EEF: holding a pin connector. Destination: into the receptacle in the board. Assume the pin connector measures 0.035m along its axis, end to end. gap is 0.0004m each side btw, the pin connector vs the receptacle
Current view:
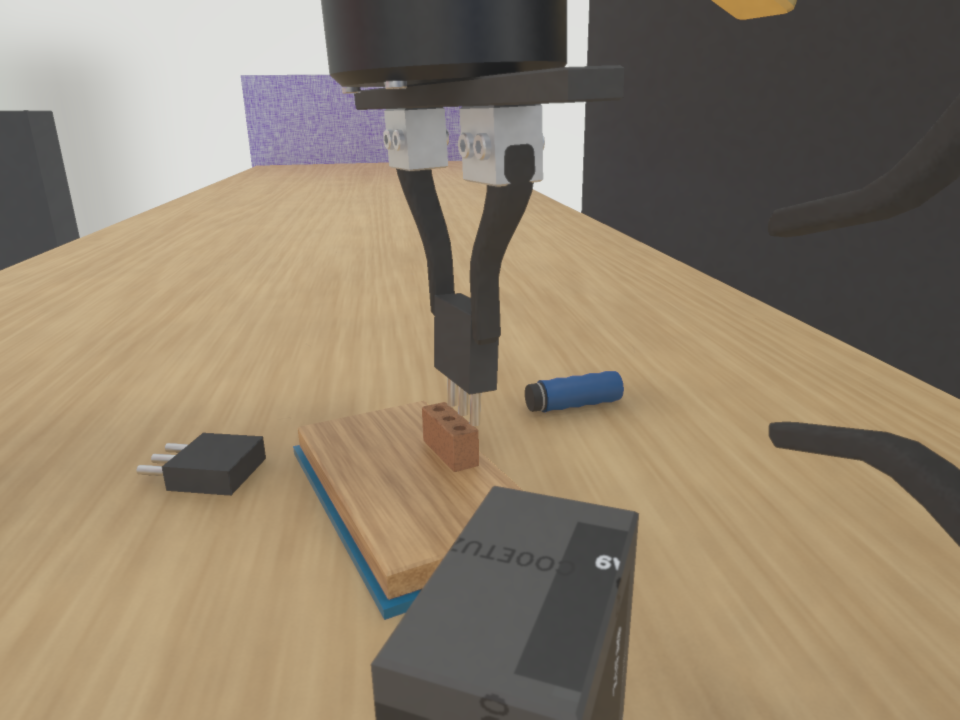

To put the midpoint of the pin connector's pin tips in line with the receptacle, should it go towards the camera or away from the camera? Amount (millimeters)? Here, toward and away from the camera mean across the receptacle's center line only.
Away, 8 mm
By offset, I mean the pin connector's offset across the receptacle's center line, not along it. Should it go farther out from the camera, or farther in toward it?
Farther out from the camera, 8 mm.
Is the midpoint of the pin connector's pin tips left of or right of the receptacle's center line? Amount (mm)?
Right, 4 mm
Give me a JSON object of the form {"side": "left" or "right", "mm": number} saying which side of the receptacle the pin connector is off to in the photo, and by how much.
{"side": "right", "mm": 4}
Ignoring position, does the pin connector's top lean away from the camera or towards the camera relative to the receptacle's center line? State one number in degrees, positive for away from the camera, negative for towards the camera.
+1
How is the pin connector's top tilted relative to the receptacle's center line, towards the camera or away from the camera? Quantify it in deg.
Away, 1°
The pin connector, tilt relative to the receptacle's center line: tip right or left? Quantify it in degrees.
Left, 2°
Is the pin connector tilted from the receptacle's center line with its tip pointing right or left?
Left
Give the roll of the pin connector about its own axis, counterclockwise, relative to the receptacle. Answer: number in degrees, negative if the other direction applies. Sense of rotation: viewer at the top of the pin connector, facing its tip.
0
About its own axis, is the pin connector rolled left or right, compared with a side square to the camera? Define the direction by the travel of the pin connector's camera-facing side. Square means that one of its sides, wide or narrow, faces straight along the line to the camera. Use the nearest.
Right
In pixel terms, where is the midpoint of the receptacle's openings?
(449,417)
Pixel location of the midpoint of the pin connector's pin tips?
(463,413)
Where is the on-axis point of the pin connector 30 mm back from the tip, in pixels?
(465,319)
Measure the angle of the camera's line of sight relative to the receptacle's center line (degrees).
65°
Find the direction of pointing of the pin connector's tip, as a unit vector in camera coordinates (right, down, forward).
[-0.03, 0.95, 0.32]
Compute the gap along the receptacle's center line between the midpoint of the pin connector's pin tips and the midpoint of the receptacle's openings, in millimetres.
5 mm
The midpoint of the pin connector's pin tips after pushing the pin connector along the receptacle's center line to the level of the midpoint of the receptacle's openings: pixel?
(463,427)
